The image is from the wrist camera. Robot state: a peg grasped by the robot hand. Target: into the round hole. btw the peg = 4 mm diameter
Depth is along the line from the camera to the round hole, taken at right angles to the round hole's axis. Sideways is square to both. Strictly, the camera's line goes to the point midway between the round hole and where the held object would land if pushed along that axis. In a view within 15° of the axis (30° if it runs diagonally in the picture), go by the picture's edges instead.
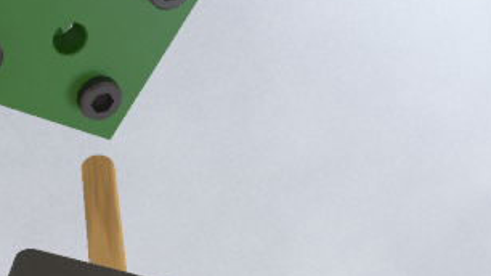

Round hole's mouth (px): (70, 39)
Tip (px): (98, 168)
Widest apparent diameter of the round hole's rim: 35 px
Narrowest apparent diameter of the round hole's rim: 29 px
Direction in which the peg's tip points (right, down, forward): [-0.13, -0.75, 0.65]
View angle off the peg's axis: 37 degrees
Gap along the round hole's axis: 14 mm
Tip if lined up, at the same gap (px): (112, 106)
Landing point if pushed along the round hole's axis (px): (58, 101)
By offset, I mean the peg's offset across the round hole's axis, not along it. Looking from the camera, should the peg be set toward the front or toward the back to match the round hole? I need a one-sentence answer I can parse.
It should be set toward the front.
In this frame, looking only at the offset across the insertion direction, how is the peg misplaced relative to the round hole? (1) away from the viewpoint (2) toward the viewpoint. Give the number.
1
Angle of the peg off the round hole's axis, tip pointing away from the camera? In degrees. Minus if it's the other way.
9
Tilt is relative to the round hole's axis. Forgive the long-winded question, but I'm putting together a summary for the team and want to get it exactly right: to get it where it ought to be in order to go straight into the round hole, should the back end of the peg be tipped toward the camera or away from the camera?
Away
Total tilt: 17 degrees
